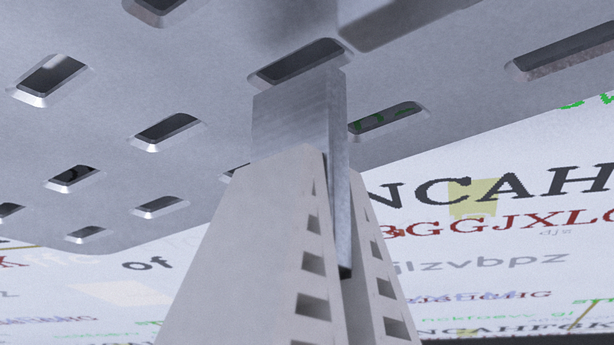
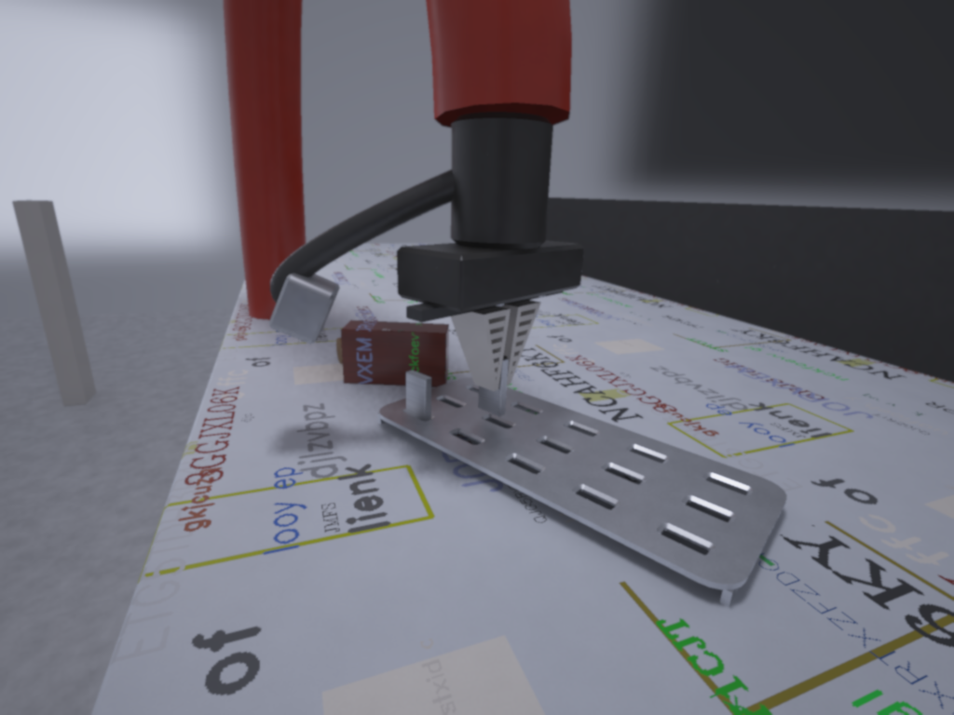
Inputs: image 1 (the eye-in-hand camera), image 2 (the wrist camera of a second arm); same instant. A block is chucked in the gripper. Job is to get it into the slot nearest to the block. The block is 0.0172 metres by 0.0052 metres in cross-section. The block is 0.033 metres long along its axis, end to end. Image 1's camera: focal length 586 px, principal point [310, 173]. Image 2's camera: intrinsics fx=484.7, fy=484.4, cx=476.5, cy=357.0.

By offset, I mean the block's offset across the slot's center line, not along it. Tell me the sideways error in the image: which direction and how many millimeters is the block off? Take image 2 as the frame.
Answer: Left, 4.6 mm
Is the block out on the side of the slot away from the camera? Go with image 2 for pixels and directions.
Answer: No
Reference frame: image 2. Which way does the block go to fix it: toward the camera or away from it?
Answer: Away from the camera, 1.0 mm.
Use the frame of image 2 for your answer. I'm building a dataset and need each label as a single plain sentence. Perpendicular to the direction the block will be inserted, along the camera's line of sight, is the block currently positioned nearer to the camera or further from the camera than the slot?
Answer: It is positioned nearer to the camera.
